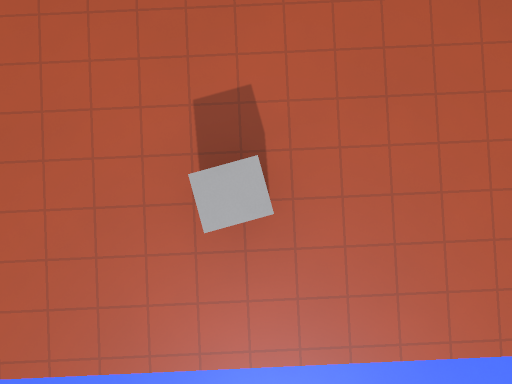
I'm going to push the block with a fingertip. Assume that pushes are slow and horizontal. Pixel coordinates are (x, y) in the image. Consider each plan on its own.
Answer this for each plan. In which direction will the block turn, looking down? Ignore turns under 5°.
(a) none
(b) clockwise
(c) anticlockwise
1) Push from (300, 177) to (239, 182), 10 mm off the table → c
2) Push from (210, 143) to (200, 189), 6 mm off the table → c
